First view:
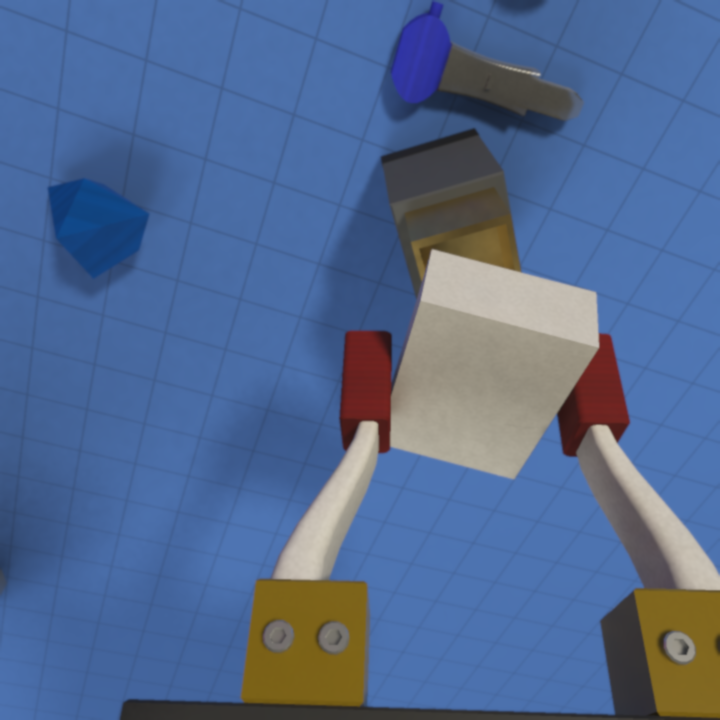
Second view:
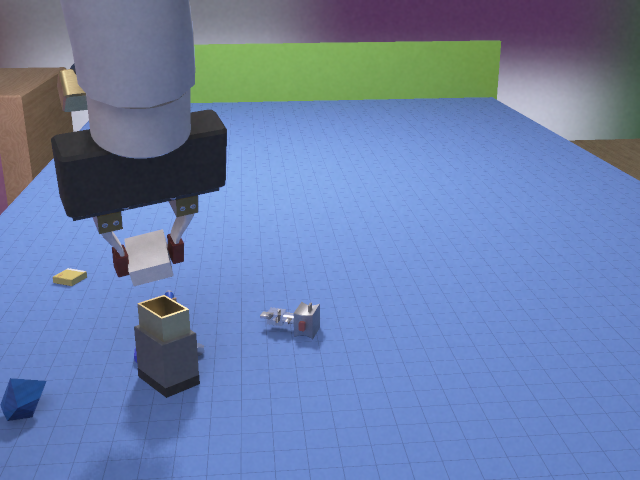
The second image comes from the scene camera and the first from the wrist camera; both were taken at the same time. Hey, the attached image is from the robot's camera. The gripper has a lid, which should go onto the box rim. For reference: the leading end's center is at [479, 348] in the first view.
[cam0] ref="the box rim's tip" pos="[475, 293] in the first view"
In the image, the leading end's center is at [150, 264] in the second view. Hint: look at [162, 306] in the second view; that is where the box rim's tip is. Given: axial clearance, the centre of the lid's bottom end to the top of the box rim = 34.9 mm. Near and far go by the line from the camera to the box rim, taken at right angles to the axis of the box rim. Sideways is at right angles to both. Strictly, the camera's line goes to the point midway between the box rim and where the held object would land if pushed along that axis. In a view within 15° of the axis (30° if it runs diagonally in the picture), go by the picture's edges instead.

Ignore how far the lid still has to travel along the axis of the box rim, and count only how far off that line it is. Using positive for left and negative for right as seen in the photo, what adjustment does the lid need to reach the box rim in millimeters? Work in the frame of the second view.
-6.5 mm
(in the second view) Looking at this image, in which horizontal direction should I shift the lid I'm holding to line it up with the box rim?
To the right.
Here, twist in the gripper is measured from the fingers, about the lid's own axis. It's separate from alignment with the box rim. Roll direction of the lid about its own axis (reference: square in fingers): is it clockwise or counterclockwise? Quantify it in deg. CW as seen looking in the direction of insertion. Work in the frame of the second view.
11° clockwise
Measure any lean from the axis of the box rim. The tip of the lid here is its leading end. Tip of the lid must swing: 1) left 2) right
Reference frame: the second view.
1
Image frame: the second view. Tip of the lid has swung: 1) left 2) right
2
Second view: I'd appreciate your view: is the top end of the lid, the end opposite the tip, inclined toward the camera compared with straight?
Yes
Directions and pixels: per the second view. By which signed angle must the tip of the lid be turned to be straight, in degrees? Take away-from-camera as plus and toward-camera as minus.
-17°
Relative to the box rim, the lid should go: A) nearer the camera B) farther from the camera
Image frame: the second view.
A
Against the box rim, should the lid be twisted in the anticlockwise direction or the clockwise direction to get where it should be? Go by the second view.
anticlockwise
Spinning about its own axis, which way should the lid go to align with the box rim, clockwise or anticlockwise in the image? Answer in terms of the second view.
It should go anticlockwise.
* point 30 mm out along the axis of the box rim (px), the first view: [498, 356]
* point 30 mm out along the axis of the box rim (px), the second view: [160, 271]
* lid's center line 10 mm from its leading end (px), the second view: [147, 254]
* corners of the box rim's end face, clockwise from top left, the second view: [137, 303], [164, 294], [188, 309], [161, 318]
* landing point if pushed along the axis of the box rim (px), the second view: [154, 305]
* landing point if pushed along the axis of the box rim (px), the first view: [455, 275]
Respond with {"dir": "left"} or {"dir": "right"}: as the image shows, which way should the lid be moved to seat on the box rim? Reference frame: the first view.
{"dir": "right"}
